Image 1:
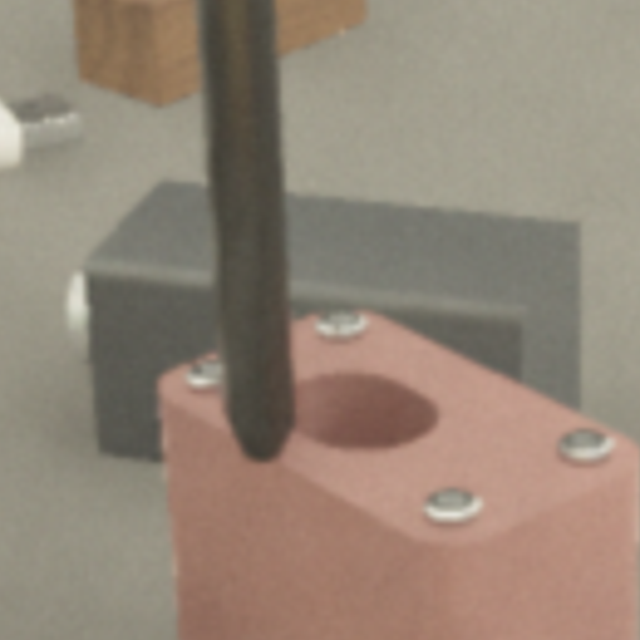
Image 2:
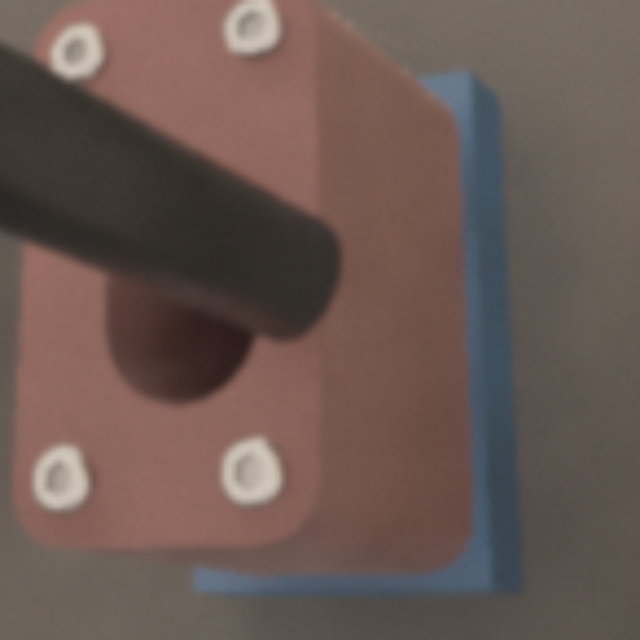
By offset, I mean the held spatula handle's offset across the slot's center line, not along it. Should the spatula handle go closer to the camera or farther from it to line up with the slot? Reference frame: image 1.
Farther

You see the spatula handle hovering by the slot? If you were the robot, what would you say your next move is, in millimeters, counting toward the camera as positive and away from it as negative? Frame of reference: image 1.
-7 mm

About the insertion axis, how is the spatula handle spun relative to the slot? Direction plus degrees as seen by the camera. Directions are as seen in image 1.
CW 25.8°

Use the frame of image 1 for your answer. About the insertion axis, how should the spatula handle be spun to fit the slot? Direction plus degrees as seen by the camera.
CCW 25.8°

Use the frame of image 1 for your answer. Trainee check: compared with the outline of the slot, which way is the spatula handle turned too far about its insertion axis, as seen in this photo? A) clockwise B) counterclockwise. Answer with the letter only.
A

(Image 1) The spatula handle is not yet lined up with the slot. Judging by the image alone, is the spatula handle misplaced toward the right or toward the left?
Toward the left

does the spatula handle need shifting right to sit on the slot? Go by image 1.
yes

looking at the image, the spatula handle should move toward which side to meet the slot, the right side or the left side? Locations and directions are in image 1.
the right side
